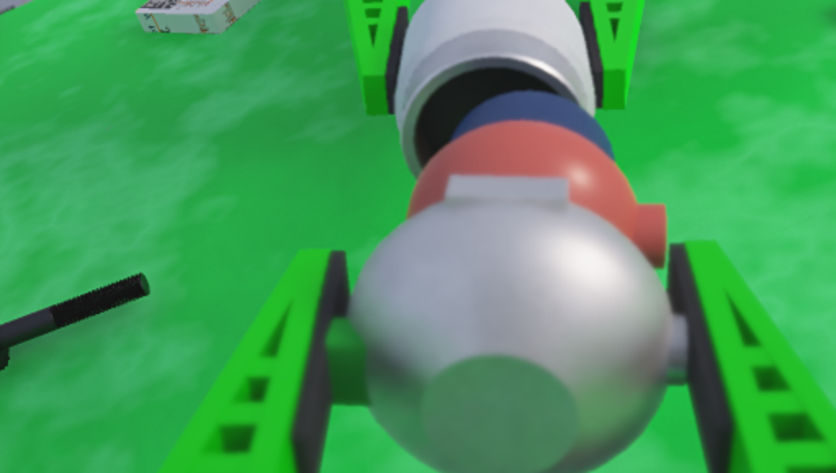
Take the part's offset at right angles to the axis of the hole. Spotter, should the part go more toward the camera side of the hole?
No
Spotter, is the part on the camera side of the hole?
Yes
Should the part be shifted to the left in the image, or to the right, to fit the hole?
It should be shifted to the left.
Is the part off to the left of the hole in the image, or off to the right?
It's off to the right.
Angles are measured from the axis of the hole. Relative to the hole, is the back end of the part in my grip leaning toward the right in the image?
No
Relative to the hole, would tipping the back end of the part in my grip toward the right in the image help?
Yes
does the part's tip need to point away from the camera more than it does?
no
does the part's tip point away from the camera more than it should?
yes
